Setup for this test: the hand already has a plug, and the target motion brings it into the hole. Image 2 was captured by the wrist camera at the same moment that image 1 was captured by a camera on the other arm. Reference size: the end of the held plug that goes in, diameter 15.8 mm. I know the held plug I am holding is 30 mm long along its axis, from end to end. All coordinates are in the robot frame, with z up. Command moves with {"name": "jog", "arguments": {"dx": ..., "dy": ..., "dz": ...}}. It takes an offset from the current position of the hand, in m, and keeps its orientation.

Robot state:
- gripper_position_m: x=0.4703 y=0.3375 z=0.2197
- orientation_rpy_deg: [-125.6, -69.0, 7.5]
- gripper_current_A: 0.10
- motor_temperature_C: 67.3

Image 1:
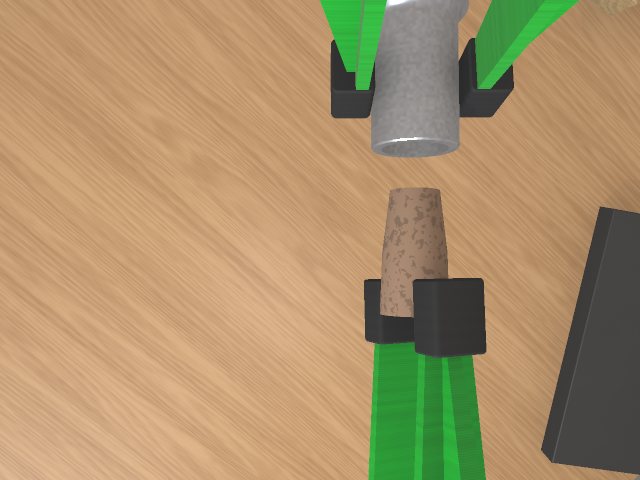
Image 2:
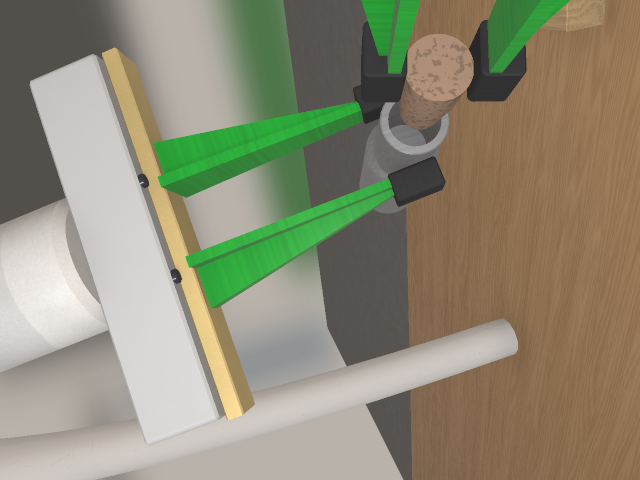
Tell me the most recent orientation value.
[-125.6, -69.0, 7.5]
